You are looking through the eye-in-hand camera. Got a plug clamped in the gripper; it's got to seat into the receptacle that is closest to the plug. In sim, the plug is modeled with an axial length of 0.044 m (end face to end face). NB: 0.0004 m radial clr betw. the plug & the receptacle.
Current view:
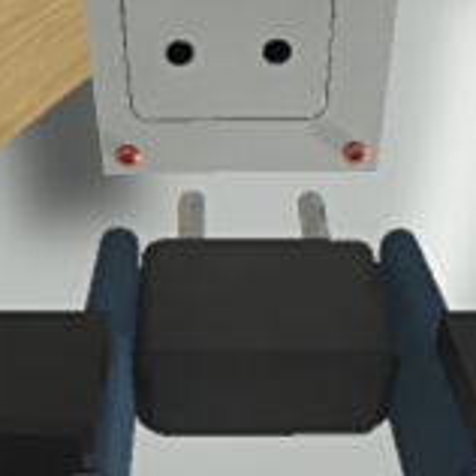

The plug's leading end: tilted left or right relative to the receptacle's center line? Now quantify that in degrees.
0°
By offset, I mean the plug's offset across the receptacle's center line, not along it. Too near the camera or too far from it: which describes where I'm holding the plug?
Too far from it.
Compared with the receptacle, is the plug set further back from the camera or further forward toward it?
Further back
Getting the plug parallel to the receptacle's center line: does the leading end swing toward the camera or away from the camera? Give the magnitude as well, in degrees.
4° toward
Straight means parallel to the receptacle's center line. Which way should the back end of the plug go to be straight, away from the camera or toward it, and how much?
Away from the camera, 4 degrees.
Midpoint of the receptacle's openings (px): (228, 52)
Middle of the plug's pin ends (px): (251, 200)
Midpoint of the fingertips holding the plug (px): (258, 292)
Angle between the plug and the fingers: 10°
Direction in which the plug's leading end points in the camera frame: [0.00, -0.67, 0.74]
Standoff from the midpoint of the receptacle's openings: 39.9 mm
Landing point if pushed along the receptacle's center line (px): (242, 74)
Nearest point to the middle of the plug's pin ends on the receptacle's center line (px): (233, 175)
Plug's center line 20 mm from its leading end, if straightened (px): (256, 288)
